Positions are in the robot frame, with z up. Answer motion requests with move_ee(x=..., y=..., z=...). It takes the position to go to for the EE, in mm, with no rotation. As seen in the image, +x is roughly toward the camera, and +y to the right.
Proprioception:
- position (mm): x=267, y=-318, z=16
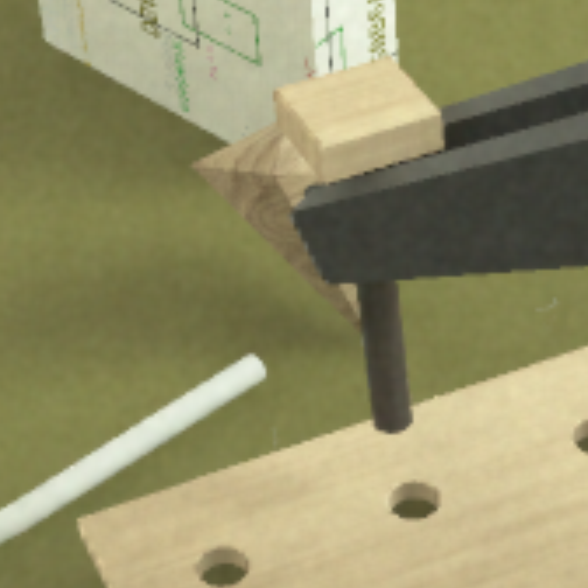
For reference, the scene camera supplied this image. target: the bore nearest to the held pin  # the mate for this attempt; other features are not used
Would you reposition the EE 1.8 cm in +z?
move_ee(x=267, y=-318, z=34)
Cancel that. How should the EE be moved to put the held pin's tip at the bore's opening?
move_ee(x=271, y=-316, z=5)
